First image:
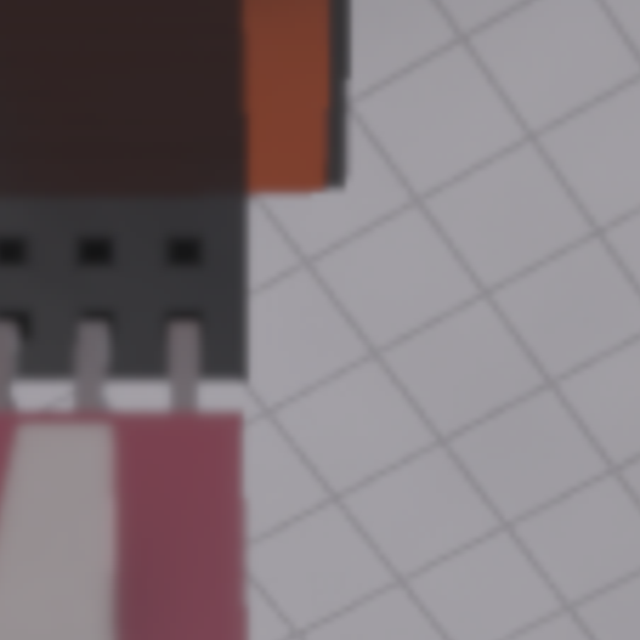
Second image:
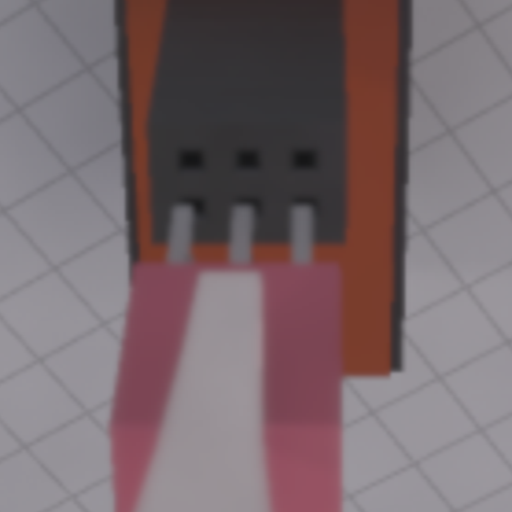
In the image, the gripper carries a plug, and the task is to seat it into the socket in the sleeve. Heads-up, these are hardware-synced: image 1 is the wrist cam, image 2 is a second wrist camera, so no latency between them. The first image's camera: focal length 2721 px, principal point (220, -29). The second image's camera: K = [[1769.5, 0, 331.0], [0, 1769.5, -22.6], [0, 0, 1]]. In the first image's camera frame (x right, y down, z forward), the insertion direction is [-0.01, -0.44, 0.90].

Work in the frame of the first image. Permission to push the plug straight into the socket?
Yes. It's lined up and straight, so guide it straight in.
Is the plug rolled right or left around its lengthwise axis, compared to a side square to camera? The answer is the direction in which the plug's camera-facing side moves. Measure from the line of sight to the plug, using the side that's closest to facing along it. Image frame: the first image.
left
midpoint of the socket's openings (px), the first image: (96, 291)
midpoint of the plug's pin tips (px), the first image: (94, 373)
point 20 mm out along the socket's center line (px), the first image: (84, 500)
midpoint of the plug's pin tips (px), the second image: (243, 239)
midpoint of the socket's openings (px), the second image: (248, 185)
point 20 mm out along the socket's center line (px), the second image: (239, 321)
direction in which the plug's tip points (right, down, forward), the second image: [-0.01, -0.44, 0.90]
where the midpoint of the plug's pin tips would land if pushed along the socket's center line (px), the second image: (246, 185)
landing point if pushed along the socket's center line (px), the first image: (98, 291)
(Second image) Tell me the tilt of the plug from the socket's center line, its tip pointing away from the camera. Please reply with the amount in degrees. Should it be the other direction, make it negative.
0
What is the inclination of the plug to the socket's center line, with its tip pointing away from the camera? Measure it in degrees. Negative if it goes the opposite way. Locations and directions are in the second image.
0
